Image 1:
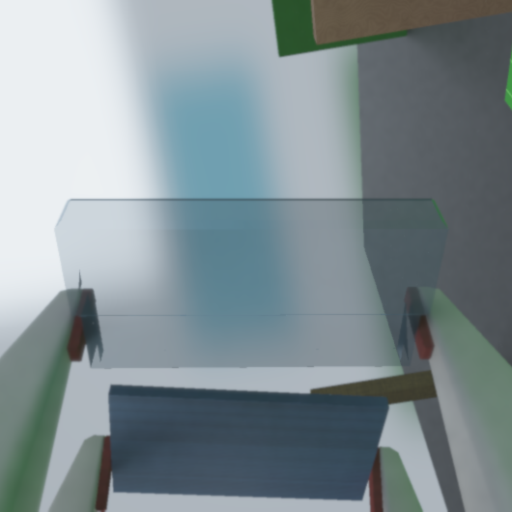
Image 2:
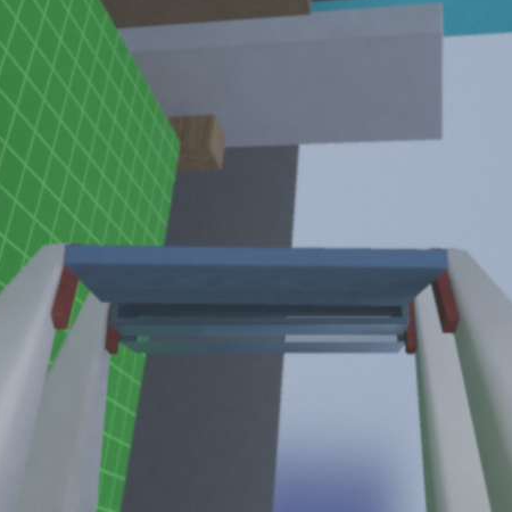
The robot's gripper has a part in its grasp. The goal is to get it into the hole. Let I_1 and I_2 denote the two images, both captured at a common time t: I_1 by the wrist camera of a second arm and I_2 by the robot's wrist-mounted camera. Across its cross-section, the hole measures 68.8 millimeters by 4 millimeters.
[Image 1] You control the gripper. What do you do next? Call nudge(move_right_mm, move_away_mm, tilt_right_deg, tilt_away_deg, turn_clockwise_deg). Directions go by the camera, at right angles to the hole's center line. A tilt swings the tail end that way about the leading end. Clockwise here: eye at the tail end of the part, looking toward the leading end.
nudge(0.0, 0.0, 4, 1, 0)
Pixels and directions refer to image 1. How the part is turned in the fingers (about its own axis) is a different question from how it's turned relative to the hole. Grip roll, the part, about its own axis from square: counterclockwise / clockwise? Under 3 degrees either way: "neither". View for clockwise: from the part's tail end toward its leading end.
neither
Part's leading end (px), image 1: (250, 395)
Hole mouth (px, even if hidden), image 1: (251, 356)
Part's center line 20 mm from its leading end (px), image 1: (244, 449)
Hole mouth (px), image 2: (257, 308)
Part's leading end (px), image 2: (254, 297)
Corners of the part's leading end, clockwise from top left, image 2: (103, 288), (404, 291), (405, 306), (101, 303)
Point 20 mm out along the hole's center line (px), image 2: (252, 290)
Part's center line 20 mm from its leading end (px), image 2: (255, 277)
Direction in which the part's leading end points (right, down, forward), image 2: [-0.02, 0.35, 0.94]
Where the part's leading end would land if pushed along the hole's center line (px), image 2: (257, 308)
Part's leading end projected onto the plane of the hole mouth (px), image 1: (251, 356)
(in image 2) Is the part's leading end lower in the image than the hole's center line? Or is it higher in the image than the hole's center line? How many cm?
0.00 cm
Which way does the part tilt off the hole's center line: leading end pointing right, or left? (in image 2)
Left
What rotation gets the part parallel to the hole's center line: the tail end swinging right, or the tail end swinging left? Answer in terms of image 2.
Left
